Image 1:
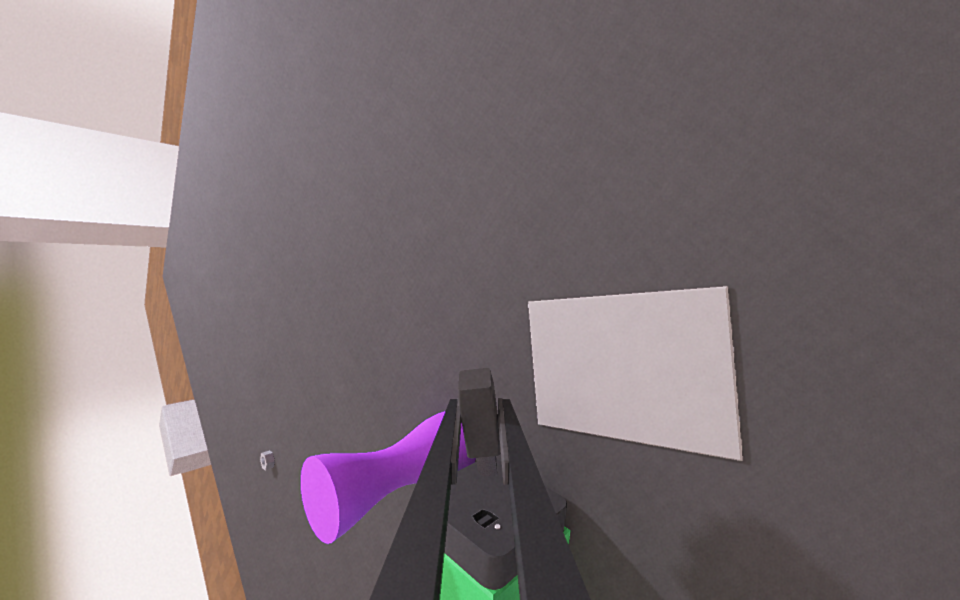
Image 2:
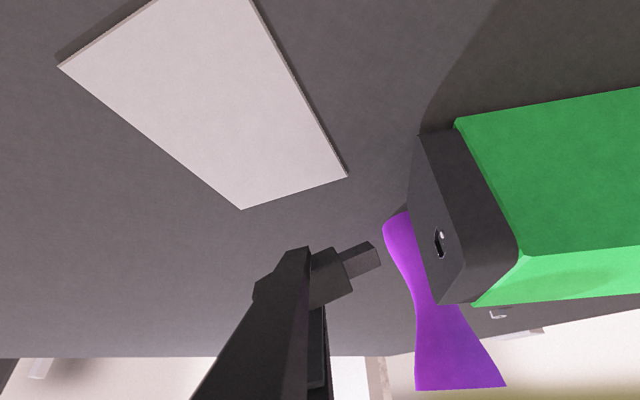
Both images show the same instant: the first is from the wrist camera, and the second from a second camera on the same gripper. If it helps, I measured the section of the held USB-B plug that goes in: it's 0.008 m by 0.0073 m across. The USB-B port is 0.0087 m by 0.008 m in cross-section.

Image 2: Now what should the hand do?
Tilt the held USB-B plug's tail end 16° toward the top of the picture and 8° to the far side, pivoting on its tip. Roll it 43° clockwise, as seen from its tail end. Shift the held USB-B plug 0.7 mm to the near side. Then slide it straight in.
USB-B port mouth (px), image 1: (484, 517)
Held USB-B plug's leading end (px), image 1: (487, 468)
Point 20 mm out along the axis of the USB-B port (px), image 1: (489, 471)
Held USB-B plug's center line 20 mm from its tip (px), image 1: (481, 427)
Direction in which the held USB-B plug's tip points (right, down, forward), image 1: [0.12, 0.92, 0.38]
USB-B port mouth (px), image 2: (438, 244)
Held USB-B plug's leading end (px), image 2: (375, 253)
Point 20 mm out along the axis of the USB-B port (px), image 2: (377, 251)
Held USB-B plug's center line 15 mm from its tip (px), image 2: (334, 270)
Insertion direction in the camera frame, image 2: [0.98, -0.14, -0.12]
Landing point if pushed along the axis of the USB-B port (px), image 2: (438, 245)
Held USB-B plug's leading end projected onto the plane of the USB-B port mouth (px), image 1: (482, 516)
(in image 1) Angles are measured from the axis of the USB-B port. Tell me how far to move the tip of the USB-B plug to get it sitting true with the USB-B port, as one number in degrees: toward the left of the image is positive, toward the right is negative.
11°
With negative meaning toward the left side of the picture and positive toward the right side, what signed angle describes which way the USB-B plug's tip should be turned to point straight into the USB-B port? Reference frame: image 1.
-11°
